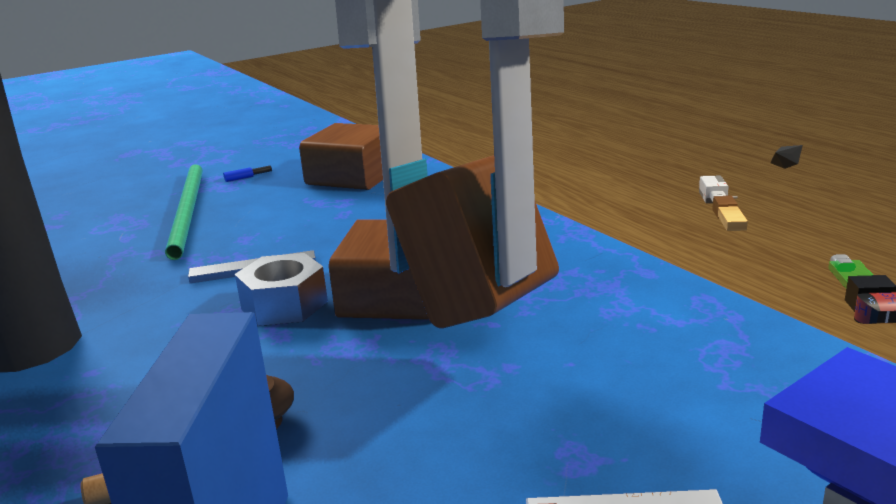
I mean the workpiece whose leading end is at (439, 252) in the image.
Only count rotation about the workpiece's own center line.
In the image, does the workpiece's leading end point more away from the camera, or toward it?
toward
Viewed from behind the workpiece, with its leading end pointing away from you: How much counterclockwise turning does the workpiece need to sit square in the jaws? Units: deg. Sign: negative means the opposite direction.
21
